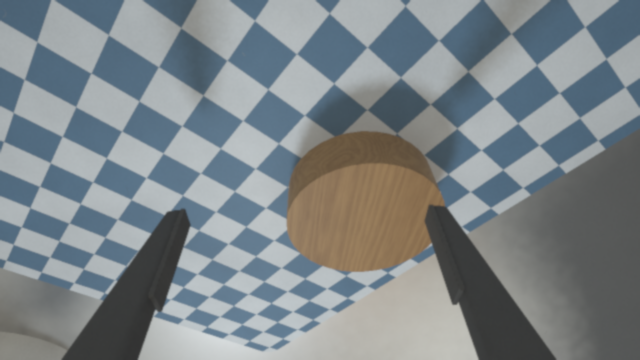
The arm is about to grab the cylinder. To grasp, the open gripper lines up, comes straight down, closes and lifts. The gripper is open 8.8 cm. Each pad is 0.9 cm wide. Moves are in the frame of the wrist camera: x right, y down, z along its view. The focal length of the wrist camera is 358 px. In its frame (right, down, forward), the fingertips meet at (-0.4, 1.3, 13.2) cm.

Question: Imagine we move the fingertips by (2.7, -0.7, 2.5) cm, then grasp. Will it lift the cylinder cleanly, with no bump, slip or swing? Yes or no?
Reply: Yes

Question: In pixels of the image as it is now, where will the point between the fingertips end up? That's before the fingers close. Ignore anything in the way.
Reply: (372, 193)

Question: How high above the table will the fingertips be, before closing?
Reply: 0.9 cm

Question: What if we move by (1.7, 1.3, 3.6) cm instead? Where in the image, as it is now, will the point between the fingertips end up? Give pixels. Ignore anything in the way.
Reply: (346, 233)

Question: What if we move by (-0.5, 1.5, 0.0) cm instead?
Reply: (294, 253)

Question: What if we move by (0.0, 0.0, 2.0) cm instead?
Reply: (309, 209)

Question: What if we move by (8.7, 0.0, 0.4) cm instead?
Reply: (536, 213)

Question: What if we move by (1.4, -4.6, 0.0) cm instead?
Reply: (345, 89)
